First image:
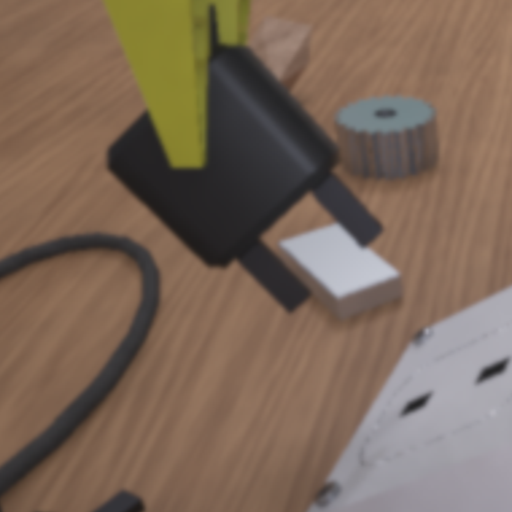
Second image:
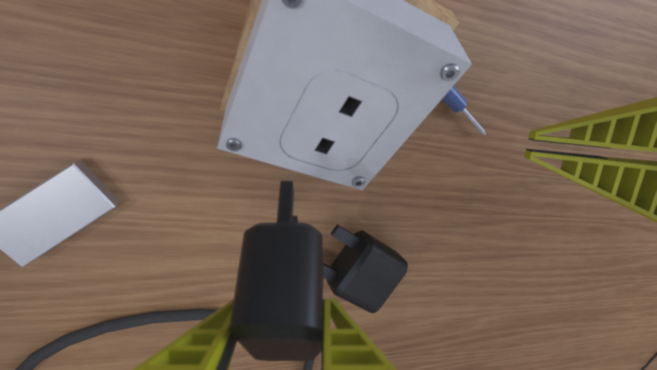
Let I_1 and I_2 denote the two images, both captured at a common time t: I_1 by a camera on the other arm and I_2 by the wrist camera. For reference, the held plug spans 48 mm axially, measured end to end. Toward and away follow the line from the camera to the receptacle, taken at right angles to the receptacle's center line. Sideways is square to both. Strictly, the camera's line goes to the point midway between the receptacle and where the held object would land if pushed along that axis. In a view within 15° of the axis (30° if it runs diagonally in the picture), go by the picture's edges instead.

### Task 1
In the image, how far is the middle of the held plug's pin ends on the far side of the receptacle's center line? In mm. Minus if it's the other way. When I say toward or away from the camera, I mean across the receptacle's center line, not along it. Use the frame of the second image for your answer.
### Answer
7.3
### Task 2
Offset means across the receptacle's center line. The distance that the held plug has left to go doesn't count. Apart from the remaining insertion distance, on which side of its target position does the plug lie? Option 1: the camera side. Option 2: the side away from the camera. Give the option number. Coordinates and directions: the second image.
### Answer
2
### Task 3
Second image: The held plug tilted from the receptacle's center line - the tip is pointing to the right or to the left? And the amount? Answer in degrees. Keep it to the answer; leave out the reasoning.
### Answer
right, 2.8 degrees
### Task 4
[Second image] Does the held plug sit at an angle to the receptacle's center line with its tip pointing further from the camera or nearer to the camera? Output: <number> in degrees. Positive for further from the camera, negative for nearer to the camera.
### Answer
-4.8
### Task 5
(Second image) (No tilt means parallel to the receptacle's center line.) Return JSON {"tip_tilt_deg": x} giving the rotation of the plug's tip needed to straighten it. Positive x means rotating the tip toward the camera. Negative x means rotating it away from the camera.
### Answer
{"tip_tilt_deg": -4.8}
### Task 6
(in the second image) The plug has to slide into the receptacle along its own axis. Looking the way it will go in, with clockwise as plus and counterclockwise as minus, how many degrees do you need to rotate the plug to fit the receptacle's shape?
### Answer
+26.4°
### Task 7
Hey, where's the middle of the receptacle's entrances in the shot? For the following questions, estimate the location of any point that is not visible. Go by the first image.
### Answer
(453, 388)
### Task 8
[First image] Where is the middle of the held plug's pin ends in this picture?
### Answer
(337, 271)
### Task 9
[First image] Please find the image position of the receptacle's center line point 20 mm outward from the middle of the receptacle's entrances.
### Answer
(395, 317)
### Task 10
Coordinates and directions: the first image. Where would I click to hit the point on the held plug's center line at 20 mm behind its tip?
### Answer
(271, 202)
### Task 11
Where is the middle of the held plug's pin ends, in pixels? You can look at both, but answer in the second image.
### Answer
(290, 203)
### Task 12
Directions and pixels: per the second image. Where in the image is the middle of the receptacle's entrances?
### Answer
(336, 127)
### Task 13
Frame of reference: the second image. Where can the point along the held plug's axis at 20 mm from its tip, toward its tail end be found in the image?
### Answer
(286, 256)
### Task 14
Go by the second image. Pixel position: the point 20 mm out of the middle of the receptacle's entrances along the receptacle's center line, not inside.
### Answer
(340, 164)
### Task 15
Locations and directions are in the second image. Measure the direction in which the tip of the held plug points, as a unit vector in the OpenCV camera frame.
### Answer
[0.00, -0.82, 0.57]
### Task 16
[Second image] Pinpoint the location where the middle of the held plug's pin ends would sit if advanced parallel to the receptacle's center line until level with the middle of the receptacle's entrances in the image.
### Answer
(291, 142)
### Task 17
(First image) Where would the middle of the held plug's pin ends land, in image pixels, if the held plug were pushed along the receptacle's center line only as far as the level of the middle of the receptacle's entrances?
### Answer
(423, 374)
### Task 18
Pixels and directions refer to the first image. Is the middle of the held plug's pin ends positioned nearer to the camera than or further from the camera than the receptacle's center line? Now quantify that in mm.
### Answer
further, 19.5 mm
